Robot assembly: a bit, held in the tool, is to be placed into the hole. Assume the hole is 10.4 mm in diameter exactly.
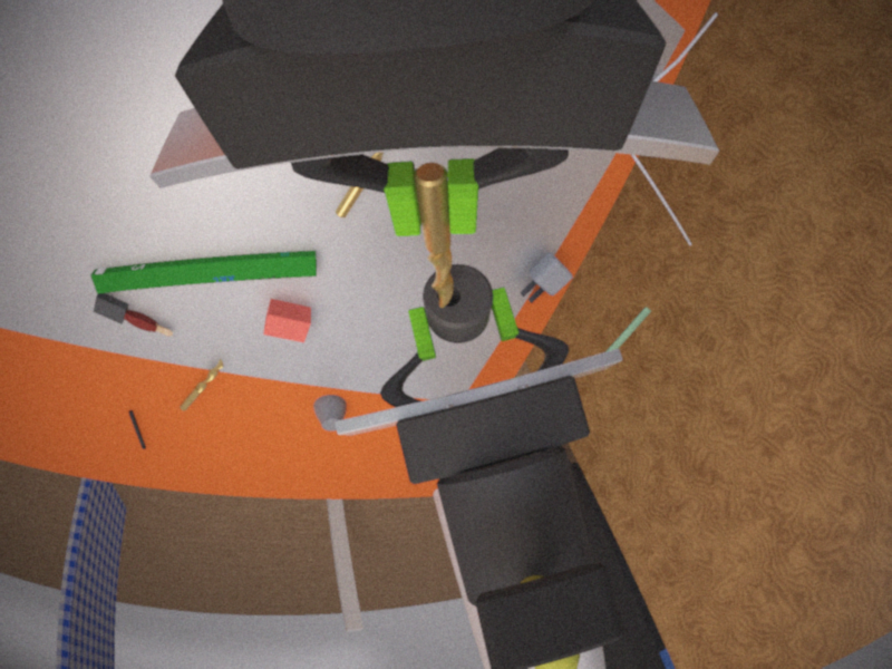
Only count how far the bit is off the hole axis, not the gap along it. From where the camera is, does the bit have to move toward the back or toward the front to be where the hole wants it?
back

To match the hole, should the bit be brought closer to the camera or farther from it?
Farther

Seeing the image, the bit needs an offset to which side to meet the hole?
The right

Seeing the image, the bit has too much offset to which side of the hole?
The left
